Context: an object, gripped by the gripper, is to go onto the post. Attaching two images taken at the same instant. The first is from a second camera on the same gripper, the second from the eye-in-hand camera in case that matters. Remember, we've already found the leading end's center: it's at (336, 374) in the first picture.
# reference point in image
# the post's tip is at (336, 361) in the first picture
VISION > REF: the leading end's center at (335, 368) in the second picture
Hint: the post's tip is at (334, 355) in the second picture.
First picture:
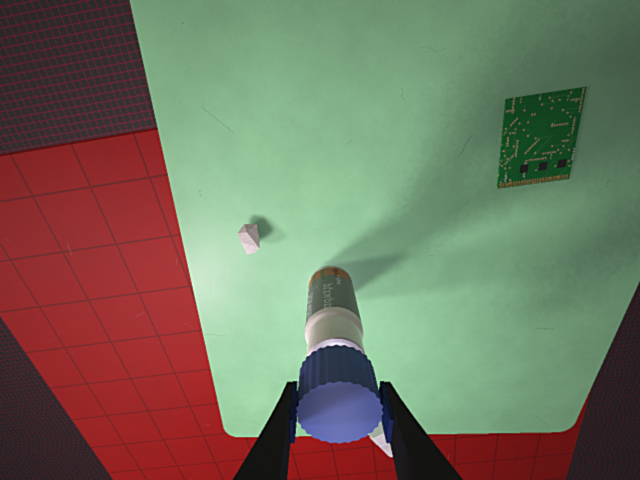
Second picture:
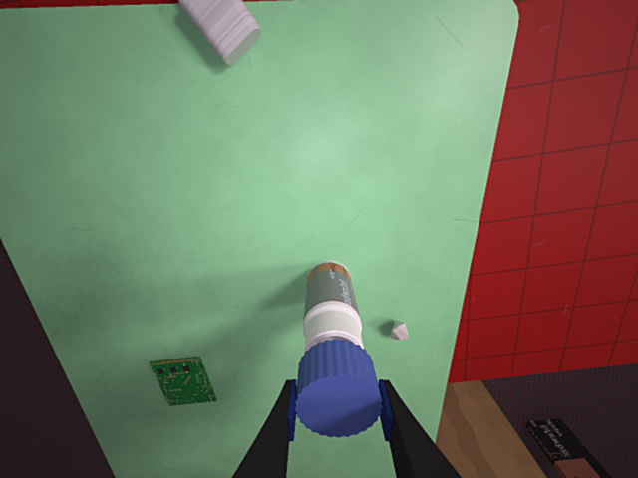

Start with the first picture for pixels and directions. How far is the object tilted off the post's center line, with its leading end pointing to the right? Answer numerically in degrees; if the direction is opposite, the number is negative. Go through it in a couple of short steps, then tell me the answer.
Leading end at (336, 374)
20 mm back along its center line: (339, 408)
If it were straight, that would be at (339, 408)
The difference has a component of 0.0 px to the left
At about 2.08 px/mm, that's 0.0 / 2.08 = 0.0 mm
Its rear end leans asin(0.0 / 20) = 0° that way
Answer: 0

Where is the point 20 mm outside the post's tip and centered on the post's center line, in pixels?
(338, 392)

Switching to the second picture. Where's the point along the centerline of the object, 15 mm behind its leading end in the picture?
(337, 393)

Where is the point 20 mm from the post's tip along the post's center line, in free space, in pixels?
(336, 385)

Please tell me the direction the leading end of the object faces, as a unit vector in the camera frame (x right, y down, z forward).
[0.00, -0.35, 0.94]

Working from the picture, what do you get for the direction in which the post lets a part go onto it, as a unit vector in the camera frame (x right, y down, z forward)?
[0.00, -0.35, 0.94]

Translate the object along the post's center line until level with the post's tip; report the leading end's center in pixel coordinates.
(334, 356)

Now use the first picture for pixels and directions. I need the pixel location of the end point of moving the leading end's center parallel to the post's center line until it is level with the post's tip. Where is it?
(335, 361)
